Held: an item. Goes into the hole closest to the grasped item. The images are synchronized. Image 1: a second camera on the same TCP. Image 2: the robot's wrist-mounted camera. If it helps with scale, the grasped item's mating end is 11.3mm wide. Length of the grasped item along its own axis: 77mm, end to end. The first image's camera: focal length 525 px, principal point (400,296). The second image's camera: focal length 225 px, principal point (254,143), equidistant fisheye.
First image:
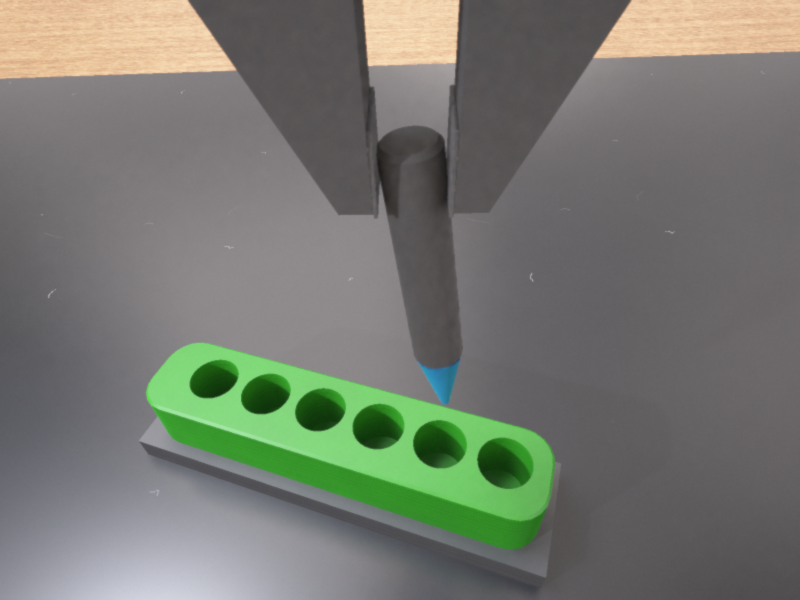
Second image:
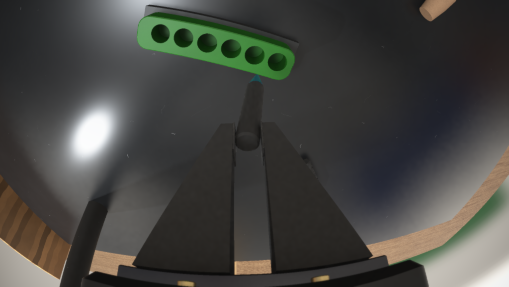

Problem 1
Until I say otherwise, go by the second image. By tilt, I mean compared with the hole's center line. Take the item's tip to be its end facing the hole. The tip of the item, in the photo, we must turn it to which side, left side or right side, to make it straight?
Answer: left
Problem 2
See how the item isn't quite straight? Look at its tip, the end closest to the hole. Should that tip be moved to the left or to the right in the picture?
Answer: Left
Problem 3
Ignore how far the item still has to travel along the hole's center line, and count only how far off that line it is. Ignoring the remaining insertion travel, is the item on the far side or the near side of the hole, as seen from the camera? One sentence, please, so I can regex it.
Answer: It is on the far side.
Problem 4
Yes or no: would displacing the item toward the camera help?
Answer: Yes
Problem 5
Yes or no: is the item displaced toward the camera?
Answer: No
